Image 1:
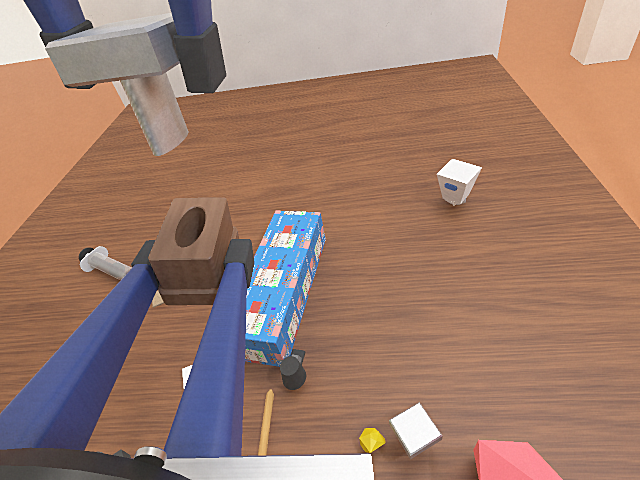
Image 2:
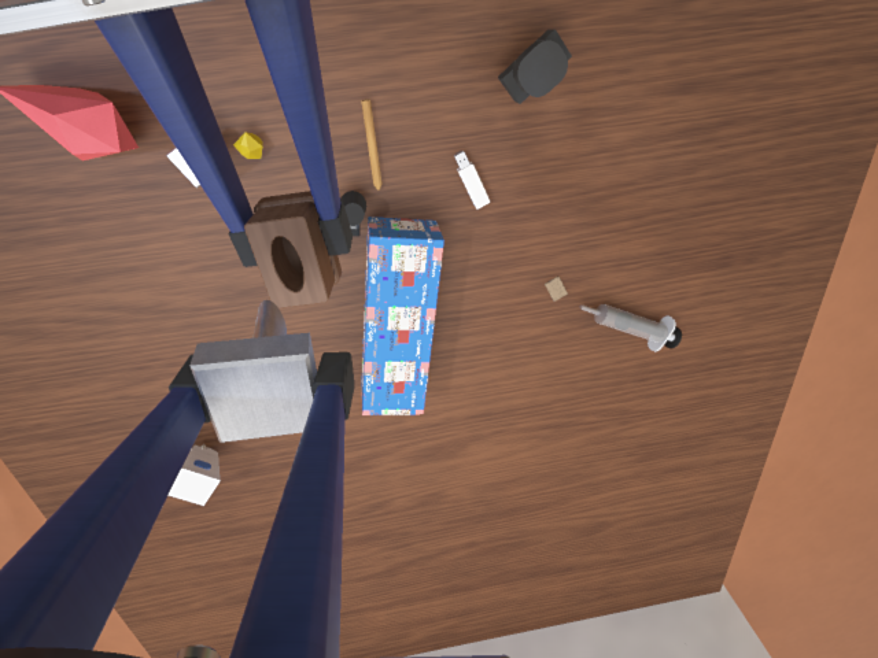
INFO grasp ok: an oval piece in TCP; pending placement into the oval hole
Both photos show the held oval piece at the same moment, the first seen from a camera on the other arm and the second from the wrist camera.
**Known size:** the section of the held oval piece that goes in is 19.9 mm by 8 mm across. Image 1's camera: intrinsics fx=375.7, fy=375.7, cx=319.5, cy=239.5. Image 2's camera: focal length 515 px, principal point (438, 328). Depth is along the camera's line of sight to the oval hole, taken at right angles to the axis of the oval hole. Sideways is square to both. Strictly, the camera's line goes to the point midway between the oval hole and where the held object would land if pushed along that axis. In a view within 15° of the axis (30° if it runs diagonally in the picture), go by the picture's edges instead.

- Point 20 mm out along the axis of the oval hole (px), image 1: (175, 178)

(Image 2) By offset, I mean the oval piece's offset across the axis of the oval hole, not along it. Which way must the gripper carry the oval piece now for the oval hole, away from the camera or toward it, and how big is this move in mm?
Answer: Toward the camera, 5 mm.

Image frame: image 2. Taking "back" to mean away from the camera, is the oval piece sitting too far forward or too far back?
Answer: too far back
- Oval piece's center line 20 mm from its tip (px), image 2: (266, 369)
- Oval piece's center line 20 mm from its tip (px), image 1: (144, 75)
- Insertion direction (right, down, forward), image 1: [0.00, 0.72, 0.69]
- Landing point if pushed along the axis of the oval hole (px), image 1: (193, 213)

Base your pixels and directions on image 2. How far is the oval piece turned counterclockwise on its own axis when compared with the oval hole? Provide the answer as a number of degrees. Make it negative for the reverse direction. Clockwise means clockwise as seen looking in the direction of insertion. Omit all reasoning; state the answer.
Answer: -7.7
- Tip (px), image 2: (272, 326)
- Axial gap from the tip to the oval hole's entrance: 29 mm
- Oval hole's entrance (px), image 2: (287, 265)
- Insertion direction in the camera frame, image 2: [-0.01, -0.54, 0.84]
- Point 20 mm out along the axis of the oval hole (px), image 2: (272, 292)
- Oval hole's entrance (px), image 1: (190, 225)
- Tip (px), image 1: (171, 141)

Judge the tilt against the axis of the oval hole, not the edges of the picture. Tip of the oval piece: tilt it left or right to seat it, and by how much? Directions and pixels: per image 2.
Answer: Right by 10.2°

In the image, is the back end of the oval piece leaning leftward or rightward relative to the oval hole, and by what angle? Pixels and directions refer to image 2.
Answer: Rightward, 10.2°

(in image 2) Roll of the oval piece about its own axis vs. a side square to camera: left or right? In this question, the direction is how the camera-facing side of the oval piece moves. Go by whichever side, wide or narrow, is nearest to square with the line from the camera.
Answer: Left
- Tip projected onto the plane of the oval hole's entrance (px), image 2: (294, 282)

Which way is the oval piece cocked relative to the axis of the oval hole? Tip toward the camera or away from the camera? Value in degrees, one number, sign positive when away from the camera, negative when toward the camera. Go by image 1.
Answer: -8.9

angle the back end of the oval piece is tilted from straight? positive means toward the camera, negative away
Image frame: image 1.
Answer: -8.9°
